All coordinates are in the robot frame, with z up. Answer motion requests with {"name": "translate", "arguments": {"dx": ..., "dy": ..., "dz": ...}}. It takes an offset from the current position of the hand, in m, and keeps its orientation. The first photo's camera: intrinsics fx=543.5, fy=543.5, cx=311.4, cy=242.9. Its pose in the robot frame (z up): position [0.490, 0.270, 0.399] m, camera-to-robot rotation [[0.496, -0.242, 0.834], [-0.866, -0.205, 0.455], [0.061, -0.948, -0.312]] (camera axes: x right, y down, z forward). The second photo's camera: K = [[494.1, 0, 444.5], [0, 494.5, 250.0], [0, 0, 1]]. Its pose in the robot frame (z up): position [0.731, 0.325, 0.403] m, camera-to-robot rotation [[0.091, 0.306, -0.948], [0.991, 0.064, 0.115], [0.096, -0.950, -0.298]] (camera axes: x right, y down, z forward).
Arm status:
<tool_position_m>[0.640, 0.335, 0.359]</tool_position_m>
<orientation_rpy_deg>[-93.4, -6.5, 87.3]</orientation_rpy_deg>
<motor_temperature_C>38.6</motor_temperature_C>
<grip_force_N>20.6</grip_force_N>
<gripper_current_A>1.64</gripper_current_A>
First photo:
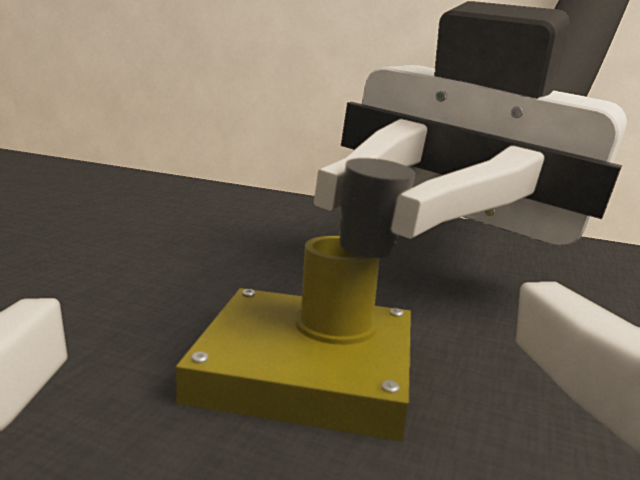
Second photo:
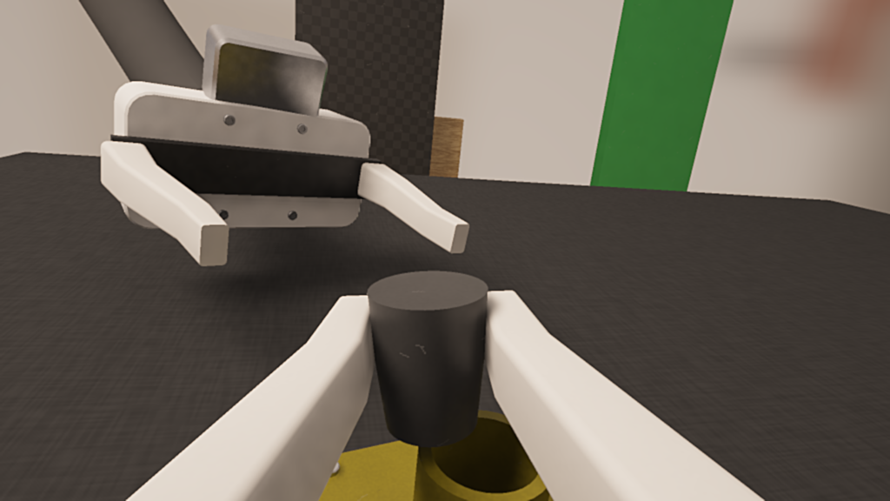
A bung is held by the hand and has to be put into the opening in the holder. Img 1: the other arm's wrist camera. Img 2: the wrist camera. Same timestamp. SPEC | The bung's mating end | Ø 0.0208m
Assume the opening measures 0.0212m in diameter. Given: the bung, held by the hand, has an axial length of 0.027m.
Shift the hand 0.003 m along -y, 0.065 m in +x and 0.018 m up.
{"name": "translate", "arguments": {"dx": 0.065, "dy": -0.003, "dz": 0.018}}
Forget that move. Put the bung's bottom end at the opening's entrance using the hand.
{"name": "translate", "arguments": {"dx": 0.004, "dy": 0.011, "dz": -0.004}}
